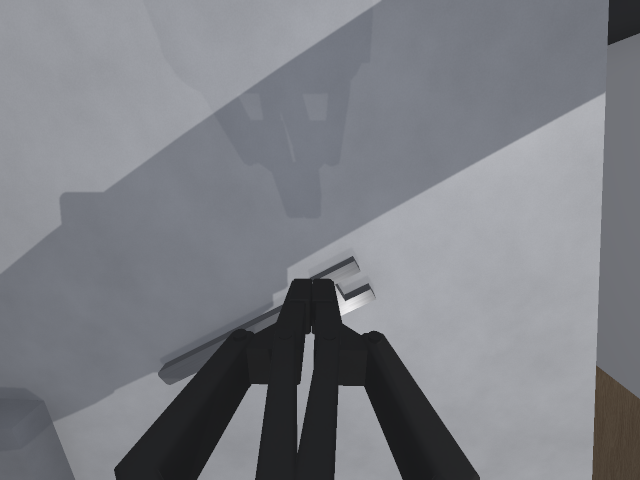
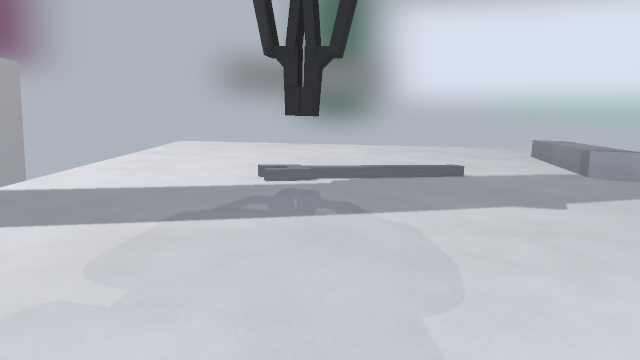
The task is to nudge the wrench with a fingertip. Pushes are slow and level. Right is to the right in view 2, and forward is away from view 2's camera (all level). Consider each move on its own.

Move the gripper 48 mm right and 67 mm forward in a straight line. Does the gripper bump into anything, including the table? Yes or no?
No

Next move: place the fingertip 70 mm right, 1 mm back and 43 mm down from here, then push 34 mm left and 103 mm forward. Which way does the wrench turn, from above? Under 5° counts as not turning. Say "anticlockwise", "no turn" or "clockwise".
anticlockwise

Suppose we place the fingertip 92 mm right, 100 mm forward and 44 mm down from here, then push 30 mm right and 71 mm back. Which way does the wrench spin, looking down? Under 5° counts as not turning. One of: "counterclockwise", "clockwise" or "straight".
clockwise

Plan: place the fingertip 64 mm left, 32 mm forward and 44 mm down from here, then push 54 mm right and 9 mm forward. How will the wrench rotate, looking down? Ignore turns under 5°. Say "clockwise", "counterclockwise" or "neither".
neither

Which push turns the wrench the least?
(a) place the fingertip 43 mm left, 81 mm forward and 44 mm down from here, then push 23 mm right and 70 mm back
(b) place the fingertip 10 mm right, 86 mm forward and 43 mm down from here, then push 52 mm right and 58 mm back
(b)
